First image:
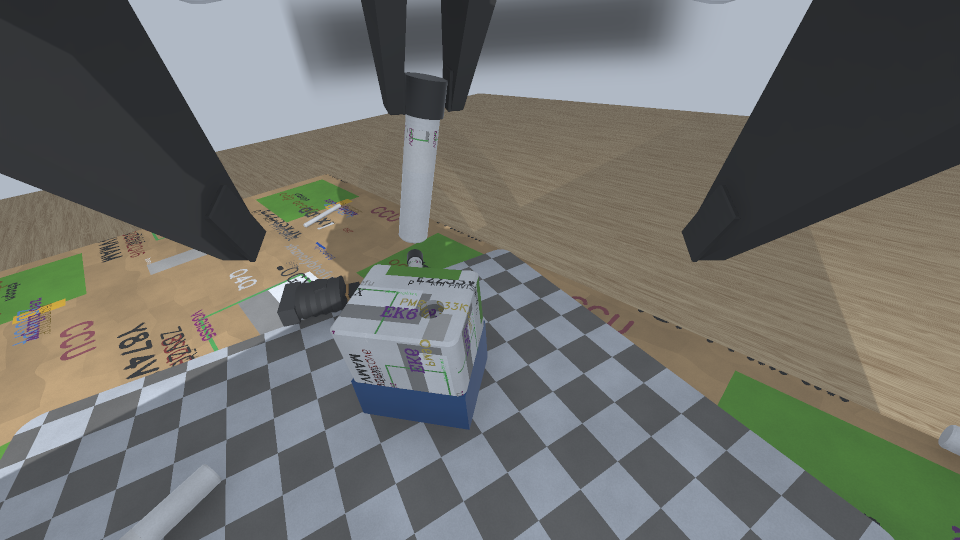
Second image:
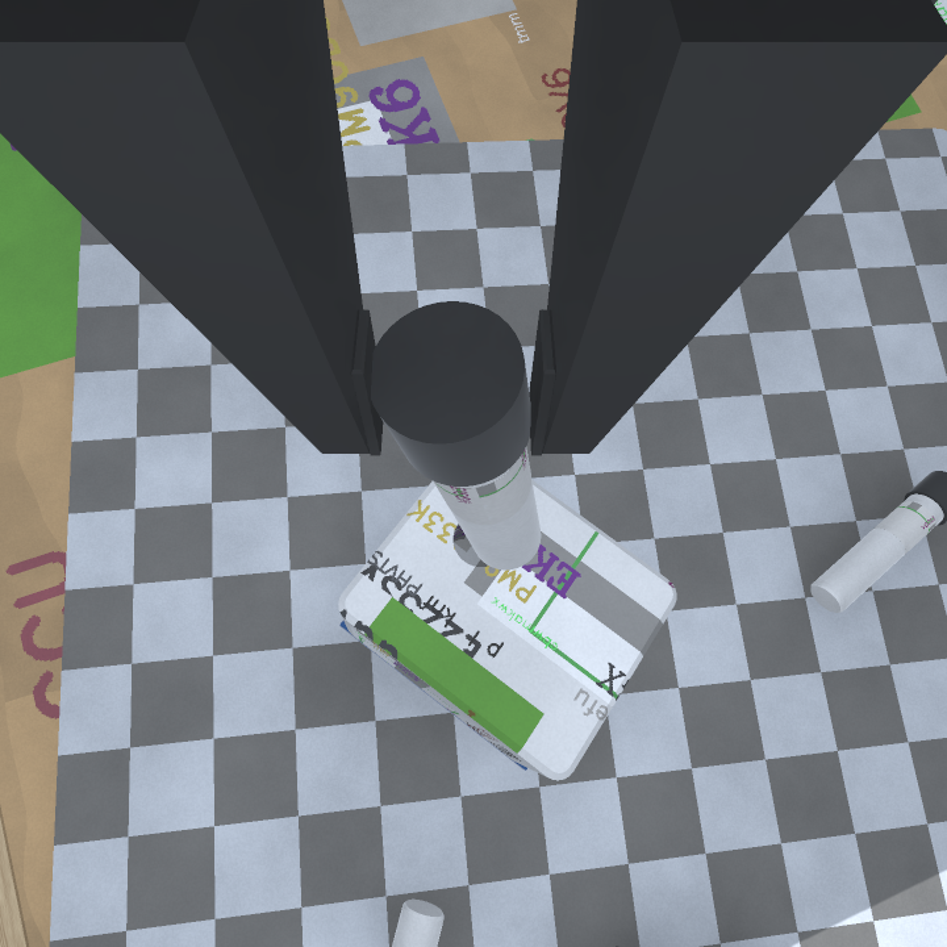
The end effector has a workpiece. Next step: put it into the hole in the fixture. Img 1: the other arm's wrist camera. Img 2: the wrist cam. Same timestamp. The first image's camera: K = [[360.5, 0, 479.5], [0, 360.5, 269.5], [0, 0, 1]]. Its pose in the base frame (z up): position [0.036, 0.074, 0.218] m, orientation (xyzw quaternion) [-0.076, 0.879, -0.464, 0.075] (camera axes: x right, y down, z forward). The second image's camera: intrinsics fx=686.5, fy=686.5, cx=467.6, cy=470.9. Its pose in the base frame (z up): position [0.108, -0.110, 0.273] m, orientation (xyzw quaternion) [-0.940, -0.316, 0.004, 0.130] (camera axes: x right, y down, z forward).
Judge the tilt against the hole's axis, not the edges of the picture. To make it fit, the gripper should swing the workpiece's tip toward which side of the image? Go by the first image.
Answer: Right
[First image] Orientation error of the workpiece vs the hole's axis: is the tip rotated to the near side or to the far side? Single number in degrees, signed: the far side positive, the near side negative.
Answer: -1
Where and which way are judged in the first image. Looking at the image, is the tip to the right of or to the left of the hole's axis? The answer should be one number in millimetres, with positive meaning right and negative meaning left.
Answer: -0.8
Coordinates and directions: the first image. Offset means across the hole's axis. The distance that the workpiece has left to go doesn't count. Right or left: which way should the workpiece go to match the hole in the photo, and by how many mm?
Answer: Right, 0.8 mm
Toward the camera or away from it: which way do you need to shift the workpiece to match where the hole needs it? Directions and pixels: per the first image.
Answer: Toward
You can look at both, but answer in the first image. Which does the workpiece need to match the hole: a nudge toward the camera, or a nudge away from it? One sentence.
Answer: It needs a nudge toward the camera.
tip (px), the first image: (412, 236)
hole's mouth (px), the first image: (431, 309)
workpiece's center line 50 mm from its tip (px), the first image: (421, 139)
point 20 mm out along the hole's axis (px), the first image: (425, 283)
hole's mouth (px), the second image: (480, 539)
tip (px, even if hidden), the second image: (506, 536)
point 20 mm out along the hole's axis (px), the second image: (491, 522)
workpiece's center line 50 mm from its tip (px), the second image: (475, 452)
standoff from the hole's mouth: 44.9 mm
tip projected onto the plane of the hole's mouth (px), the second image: (477, 572)
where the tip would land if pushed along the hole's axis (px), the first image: (427, 299)
